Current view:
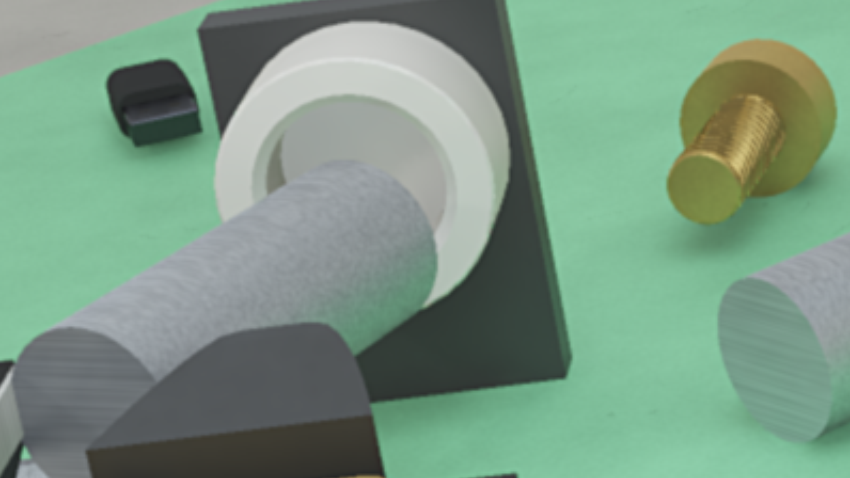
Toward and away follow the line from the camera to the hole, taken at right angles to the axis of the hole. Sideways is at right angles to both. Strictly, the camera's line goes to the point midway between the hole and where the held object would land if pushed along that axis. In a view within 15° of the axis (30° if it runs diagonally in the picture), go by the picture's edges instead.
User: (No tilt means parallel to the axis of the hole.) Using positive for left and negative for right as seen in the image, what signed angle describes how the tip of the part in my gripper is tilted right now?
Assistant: -19°
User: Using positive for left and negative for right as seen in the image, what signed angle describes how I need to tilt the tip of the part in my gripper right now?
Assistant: 19°
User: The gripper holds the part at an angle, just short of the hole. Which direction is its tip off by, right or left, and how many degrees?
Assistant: Right, 19 degrees
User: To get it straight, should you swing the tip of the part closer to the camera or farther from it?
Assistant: farther
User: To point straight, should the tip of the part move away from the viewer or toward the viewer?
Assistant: away
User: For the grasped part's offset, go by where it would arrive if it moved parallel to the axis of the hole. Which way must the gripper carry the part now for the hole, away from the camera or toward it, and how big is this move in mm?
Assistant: Toward the camera, 1.6 mm.
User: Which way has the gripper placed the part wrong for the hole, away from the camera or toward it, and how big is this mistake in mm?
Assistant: Away from the camera, 1.6 mm.
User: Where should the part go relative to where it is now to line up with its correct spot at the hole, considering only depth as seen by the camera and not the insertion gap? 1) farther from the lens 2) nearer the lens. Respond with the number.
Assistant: 2
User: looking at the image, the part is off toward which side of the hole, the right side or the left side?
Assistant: the right side
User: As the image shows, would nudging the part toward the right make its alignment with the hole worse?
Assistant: Yes
